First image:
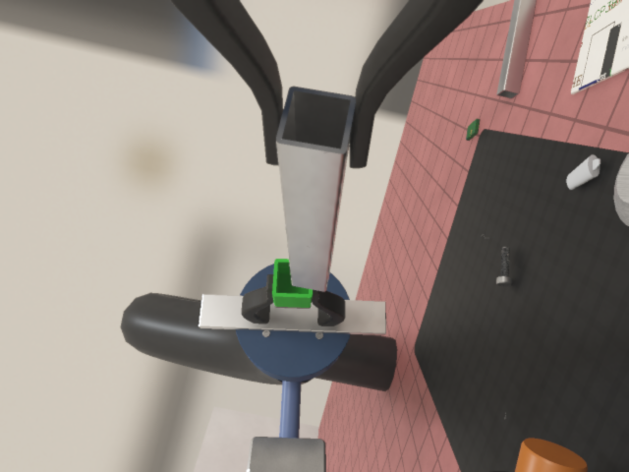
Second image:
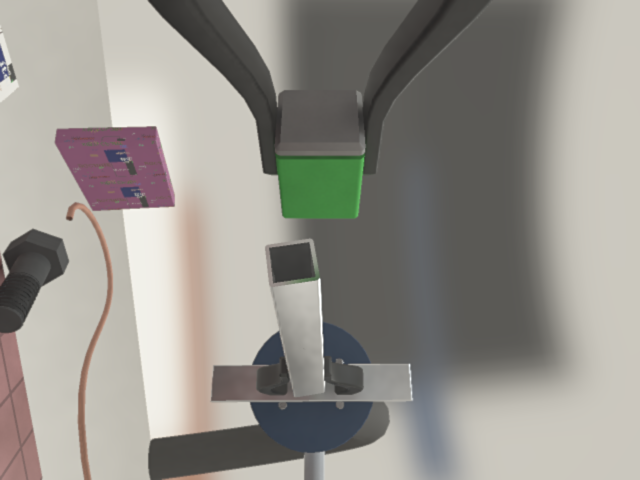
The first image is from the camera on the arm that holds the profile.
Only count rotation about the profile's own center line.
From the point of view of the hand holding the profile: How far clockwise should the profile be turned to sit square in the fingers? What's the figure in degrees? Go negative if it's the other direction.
-9
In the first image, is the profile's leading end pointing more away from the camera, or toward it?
away
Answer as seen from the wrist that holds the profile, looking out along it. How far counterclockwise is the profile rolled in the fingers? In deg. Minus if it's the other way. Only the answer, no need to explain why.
-9
